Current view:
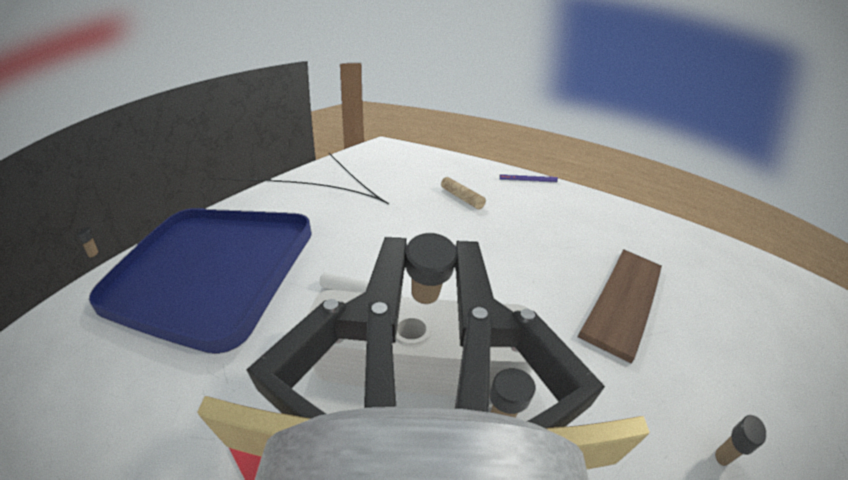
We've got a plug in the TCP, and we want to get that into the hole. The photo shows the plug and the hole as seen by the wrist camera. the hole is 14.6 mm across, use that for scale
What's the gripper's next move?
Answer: Tilt the plug's top 4° to the left and 15° away from the viewer, pivoting on its tip. Shift the plug 6.3 mm to the left and 1.9 mm toward the viewer. Then slide it straight in.
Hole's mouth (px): (411, 328)
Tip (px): (425, 292)
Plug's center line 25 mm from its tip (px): (431, 257)
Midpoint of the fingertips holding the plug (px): (431, 248)
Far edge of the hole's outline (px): (411, 317)
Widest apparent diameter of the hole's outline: 30 px
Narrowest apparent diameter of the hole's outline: 22 px
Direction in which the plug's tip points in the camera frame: [-0.09, 0.67, 0.73]
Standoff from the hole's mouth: 22.3 mm
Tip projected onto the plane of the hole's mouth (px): (424, 325)
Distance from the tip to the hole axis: 6.6 mm
